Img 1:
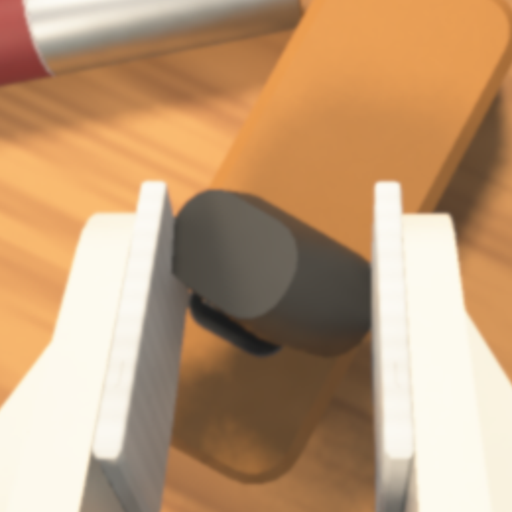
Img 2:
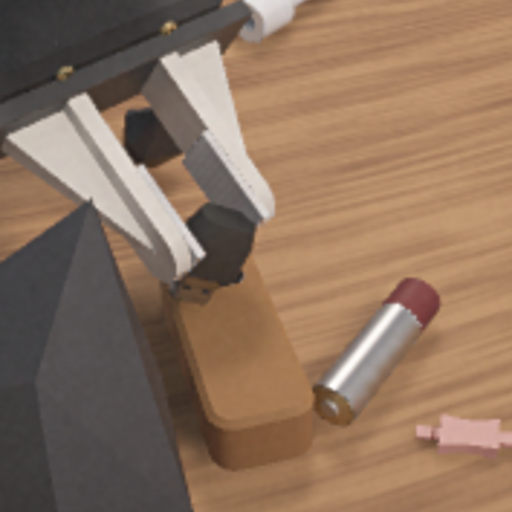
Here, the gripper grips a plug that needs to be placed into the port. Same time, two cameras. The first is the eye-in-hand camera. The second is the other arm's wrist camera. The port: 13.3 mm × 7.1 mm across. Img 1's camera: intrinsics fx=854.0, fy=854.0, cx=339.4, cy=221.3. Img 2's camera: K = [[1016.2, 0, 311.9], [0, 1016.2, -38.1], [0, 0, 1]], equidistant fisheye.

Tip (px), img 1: [344, 303]
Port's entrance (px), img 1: [240, 313]
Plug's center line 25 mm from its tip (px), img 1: [239, 256]
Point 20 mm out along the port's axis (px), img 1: [218, 322]
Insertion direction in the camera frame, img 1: [0.00, 0.06, 1.00]
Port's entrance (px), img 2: [219, 277]
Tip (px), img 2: [186, 294]
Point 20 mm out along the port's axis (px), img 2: [216, 222]
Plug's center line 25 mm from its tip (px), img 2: [225, 223]
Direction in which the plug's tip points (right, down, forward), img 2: [-0.45, 0.87, 0.21]
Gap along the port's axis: 3 mm
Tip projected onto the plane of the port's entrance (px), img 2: [187, 302]
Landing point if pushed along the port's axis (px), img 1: [344, 302]
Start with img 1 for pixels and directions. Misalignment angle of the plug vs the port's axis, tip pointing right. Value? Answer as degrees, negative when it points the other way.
25
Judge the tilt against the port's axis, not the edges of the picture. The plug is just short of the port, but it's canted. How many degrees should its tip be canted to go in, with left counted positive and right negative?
+25°
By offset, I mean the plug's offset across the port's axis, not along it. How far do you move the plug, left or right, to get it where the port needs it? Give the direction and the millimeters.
13 mm left
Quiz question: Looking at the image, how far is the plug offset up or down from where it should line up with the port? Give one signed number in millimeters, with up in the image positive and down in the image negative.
+1 mm
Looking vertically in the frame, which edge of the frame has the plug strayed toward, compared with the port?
The top edge
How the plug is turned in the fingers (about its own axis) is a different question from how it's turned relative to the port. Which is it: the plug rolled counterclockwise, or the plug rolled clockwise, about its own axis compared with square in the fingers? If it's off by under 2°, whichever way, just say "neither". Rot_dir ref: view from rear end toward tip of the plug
Clockwise
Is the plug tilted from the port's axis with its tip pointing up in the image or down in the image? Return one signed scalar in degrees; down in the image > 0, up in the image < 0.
12
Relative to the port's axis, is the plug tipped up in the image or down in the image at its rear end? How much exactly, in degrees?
Up, 12°
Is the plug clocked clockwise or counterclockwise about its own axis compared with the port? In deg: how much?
Clockwise, 2°
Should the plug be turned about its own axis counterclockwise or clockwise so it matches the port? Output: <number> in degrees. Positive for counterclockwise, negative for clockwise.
2
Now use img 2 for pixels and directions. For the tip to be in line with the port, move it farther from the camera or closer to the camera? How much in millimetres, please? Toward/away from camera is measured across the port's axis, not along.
Farther, 10 mm
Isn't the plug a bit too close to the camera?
Yes
